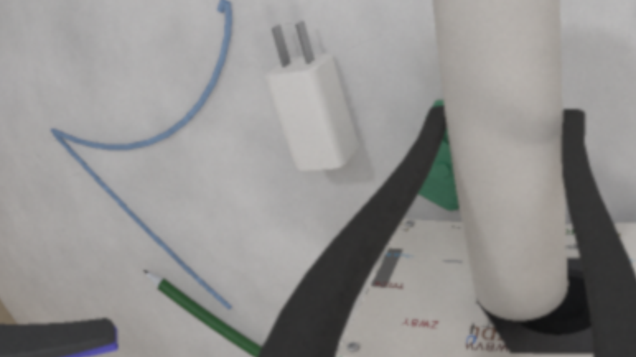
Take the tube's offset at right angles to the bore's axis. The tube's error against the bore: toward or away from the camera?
Away
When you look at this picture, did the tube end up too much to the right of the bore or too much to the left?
left
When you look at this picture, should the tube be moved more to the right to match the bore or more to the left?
right
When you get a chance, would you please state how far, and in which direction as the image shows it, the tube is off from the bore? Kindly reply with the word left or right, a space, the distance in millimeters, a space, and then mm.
left 14.1 mm
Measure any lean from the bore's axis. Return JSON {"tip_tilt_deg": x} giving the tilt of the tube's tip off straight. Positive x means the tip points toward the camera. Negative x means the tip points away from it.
{"tip_tilt_deg": -9}
